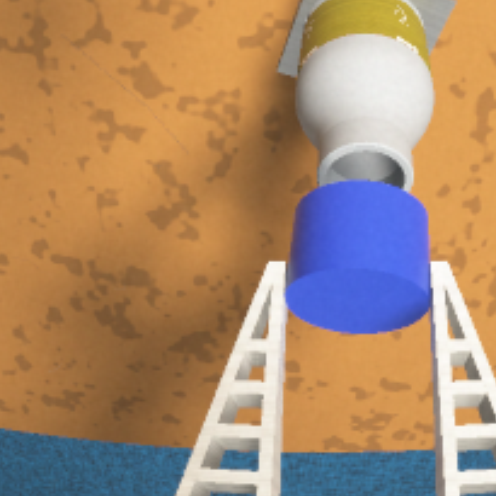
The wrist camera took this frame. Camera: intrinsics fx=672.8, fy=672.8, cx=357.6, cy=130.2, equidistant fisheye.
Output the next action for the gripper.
Tilt the grasped lid's tail end 3 deg right and 9 deg towards the camera, pivoting on its leading end. Shift the grasped lid 0.9 mm right. Then push it straight on.

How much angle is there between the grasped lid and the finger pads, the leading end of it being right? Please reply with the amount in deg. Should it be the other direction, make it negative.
3
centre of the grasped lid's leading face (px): [361, 219]
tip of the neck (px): [365, 180]
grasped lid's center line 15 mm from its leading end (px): [358, 284]
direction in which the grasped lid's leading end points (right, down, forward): [0.05, -0.75, 0.66]
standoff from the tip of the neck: 12.2 mm
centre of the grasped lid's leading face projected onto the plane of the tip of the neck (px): [361, 178]
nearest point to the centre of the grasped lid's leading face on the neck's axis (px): [365, 221]
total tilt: 10 deg
